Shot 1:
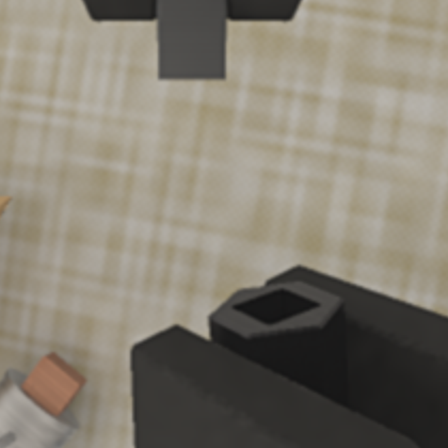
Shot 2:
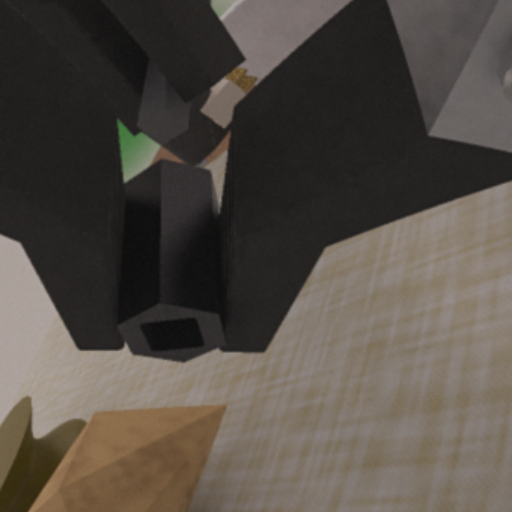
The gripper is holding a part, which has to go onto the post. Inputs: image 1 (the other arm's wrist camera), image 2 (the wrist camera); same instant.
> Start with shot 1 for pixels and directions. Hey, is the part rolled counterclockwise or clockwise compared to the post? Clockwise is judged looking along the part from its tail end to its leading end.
Clockwise
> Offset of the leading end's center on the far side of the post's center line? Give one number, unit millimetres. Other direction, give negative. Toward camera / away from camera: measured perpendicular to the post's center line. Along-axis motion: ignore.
-3.1
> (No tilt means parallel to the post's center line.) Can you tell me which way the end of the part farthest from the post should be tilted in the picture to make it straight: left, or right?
Left
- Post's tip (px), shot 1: (192,75)
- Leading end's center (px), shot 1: (276,305)
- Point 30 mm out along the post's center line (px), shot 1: (192,361)
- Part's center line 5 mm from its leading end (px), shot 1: (279,351)
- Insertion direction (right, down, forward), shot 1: [0.00, -0.95, -0.31]
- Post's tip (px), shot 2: (162,127)
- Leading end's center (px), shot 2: (172,191)
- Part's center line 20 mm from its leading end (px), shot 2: (172,306)
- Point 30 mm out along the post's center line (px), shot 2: (143,266)
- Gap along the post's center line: 22.2 mm
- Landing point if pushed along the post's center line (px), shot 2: (183,92)
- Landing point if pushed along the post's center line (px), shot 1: (282,80)
